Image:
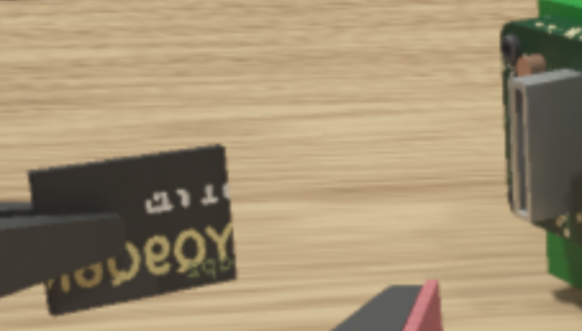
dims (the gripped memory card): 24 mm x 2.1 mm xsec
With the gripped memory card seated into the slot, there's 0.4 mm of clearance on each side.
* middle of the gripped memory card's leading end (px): (229, 212)
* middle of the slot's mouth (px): (519, 152)
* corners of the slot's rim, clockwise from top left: (513, 88), (521, 91), (526, 213), (518, 210)
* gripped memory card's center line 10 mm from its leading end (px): (173, 222)
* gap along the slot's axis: 60.4 mm
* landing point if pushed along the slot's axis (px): (520, 152)
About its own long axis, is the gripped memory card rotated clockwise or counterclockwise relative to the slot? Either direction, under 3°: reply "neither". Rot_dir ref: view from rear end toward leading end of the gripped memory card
neither
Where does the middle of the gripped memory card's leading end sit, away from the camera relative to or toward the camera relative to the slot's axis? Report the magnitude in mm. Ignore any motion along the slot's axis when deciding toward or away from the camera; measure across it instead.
0.2 mm toward
